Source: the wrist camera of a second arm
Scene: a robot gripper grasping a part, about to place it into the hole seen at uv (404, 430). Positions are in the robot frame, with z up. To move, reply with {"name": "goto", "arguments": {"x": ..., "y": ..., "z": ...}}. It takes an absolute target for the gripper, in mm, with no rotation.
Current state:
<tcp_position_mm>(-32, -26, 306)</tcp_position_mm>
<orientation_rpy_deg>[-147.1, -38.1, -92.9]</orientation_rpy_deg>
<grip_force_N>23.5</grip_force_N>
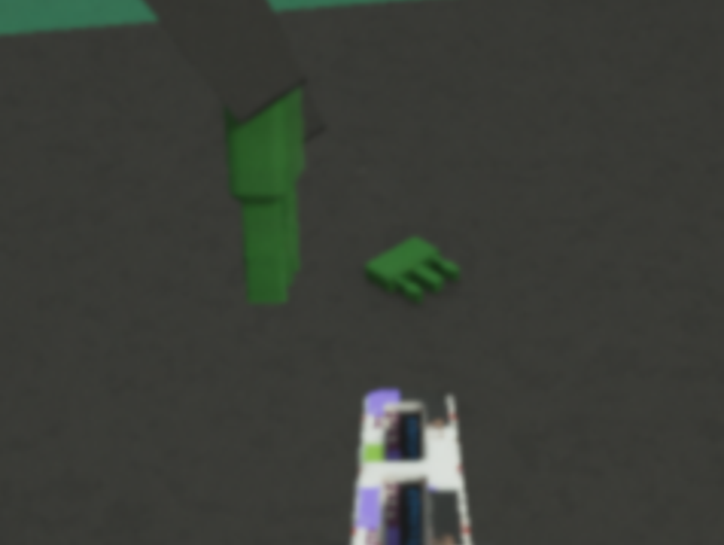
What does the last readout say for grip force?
23.5 N
